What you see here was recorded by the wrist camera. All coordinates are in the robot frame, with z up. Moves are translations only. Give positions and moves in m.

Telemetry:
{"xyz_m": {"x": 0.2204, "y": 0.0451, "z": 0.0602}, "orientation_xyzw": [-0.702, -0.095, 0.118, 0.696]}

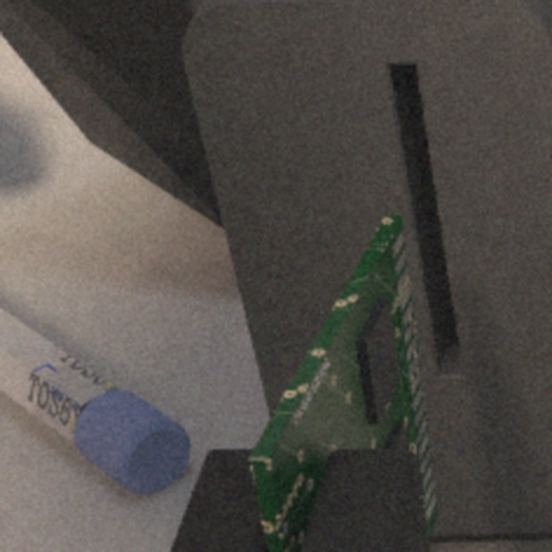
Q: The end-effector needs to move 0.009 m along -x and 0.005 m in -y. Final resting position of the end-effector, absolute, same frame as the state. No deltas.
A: {"x": 0.2114, "y": 0.0401, "z": 0.0602}
